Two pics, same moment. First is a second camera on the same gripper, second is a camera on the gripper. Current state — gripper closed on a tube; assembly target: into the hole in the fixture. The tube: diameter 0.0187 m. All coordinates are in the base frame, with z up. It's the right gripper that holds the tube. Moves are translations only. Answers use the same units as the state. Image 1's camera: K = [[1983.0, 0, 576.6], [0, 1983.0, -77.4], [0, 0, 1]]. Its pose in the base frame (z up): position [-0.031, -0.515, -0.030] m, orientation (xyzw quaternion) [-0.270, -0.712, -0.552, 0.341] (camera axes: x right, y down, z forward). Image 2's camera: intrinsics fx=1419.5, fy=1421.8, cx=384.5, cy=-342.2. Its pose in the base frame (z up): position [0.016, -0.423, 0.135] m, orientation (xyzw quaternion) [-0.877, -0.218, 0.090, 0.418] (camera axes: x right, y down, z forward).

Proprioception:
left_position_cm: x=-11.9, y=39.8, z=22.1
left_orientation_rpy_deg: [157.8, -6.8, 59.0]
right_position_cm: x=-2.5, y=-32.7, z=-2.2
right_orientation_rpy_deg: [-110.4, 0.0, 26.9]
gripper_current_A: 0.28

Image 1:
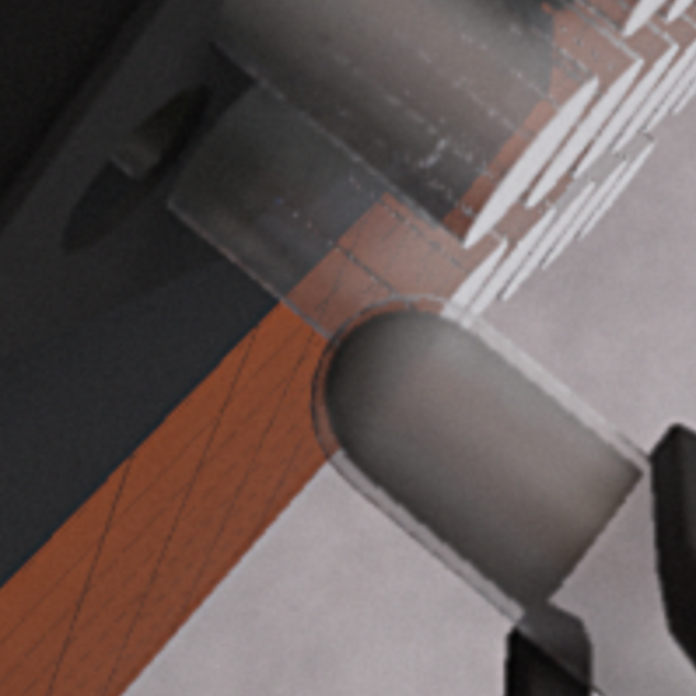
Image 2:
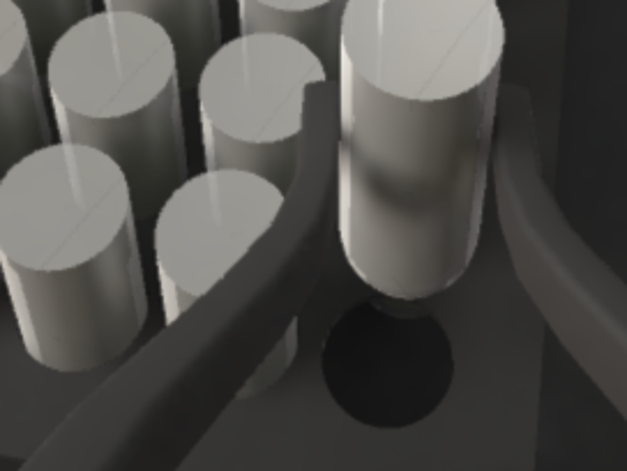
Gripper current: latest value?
0.28 A
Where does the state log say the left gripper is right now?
x=-11.9, y=39.8, z=22.1
